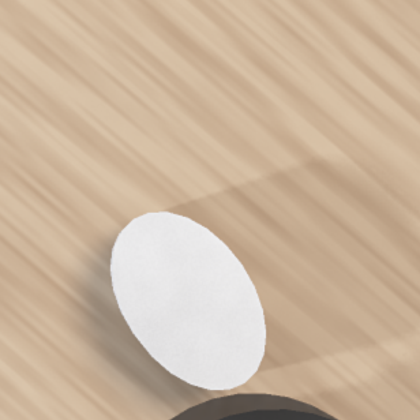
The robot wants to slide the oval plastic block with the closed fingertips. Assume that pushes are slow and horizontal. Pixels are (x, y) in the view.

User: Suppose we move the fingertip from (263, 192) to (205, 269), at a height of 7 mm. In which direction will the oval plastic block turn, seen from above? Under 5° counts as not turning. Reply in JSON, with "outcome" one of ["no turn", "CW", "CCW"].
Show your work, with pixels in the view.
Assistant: In the view, it goes mostly down.
The center of mass is at (185, 299).
The push's line passes through the center of mass.
Pushing down, through the center of mass, slides it with almost no turn.
Answer: {"outcome": "no turn"}
